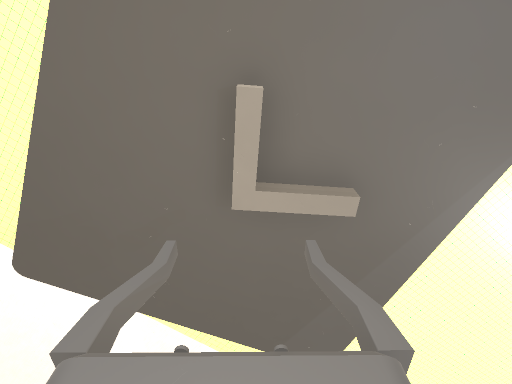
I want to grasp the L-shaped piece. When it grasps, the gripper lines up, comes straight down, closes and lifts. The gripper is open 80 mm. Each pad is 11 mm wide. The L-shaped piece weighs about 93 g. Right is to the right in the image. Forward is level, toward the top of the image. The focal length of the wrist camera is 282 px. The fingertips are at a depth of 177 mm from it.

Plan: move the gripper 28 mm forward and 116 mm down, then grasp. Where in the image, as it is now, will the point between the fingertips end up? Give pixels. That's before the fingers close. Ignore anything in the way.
[245, 150]

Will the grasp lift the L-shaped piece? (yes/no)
yes
